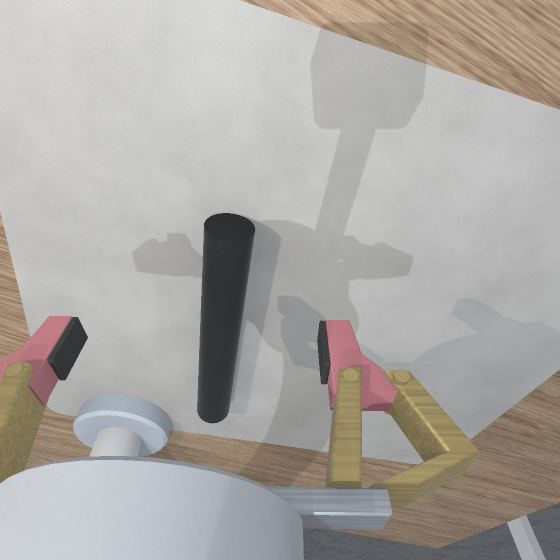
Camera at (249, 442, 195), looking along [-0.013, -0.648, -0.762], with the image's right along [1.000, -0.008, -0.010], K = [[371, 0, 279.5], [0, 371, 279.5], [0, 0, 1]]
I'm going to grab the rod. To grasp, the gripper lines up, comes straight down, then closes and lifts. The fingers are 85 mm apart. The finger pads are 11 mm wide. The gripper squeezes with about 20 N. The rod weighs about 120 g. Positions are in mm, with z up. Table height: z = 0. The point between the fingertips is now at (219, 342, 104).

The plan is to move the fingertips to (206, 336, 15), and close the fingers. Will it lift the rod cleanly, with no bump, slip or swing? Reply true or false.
false

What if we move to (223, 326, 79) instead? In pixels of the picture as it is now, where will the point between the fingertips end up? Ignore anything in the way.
(226, 311)

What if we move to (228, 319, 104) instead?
(232, 367)

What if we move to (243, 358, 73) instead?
(269, 243)

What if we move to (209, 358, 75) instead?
(183, 246)
